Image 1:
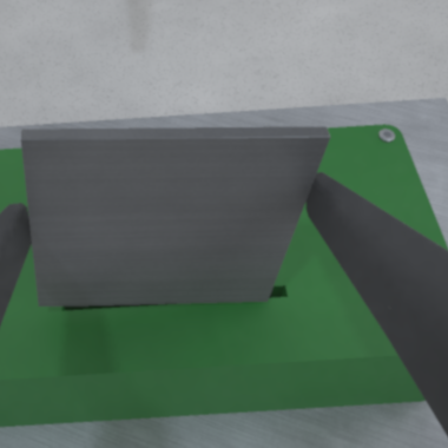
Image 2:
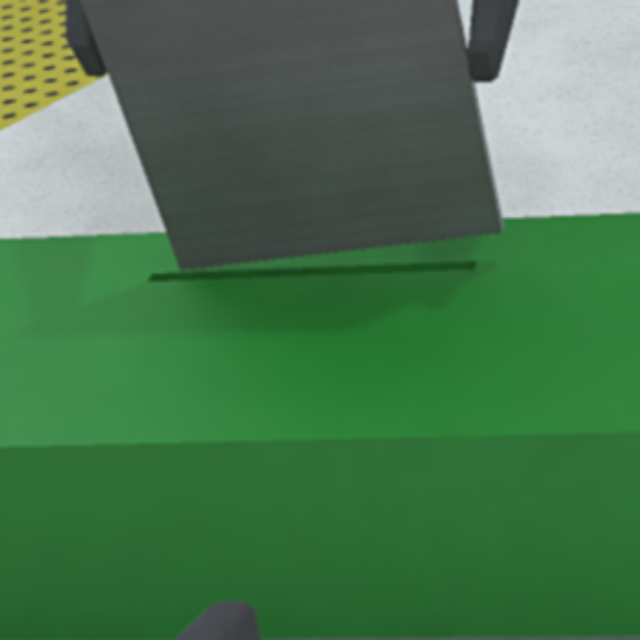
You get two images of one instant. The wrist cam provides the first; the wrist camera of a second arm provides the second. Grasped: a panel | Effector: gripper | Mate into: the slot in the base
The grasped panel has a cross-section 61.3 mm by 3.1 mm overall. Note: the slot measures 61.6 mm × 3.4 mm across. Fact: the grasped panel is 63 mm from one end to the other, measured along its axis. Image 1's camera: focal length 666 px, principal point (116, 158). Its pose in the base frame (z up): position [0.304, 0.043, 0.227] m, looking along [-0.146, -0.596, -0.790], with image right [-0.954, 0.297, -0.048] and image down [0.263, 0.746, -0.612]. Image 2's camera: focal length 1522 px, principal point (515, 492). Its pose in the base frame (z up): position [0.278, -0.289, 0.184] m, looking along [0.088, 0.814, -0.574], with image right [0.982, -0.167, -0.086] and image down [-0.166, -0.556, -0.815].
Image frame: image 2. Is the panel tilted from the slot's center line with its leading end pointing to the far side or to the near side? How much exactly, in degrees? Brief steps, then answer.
Leading end at (339, 248)
30 mm back along its center line: (296, 97)
If it were straight, that would be at (313, 90)
The difference has a component of 3.4 px to the near side
At about 2.02 px/mm, that's 3.4 / 2.02 = 1.7 mm
Its back end leans asin(1.7 / 30) = 3° that way, so its leading end points to the far side
=> far side, 3°

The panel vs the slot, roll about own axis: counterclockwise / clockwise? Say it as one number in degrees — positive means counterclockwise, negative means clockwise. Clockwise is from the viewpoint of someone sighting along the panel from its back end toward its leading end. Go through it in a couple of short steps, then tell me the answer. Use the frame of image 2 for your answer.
Across its leading end, its midline runs from (182, 266) to (503, 229)
Matched to the slot, that would run from (182, 266) to (503, 229)
So it's rolled about 0°
=> 0

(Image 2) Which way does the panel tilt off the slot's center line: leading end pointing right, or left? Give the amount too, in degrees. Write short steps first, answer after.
Leading end at (339, 248)
30 mm back along its center line: (296, 97)
If it were straight, that would be at (313, 90)
The difference has a component of 17.8 px left
At about 5.85 px/mm, that's 17.8 / 5.85 = 3.0 mm
Its back end leans asin(3.0 / 30) = 6° that way, so its leading end points right
=> right, 6°

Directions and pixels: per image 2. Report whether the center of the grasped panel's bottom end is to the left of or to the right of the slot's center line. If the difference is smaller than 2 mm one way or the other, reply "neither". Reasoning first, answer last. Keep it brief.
Leading end at (339, 248), slot at (310, 271)
Gap along the axis ≈ 3.6 mm
Pushed straight in, it lands at (342, 266)
Its miss has a component of 32.8 px right
Scale that way ≈ 5.44 px/mm
Offset = 32.8 / 5.44 = 6.0 mm
=> right

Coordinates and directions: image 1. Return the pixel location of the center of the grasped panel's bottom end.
(153, 299)

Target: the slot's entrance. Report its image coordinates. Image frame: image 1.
(174, 298)

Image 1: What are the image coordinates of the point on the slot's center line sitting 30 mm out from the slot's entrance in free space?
(176, 242)

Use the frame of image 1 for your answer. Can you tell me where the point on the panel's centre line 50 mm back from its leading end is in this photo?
(170, 177)

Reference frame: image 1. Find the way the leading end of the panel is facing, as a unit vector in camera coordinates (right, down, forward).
[-0.03, 0.68, 0.74]

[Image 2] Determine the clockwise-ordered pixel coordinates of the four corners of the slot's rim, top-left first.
(152, 273), (476, 261), (474, 269), (147, 281)

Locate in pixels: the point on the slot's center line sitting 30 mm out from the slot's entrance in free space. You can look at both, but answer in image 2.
(282, 115)

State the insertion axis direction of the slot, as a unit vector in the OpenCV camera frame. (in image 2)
[0.09, 0.81, 0.57]

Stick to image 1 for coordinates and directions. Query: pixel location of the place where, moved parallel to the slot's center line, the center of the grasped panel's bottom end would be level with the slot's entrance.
(153, 305)

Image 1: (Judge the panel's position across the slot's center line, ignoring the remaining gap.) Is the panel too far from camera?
No

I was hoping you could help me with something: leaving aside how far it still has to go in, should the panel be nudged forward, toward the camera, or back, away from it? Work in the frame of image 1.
back

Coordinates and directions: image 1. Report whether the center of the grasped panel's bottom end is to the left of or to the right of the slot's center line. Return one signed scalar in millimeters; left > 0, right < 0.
5.6

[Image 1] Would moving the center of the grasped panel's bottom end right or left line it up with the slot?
right
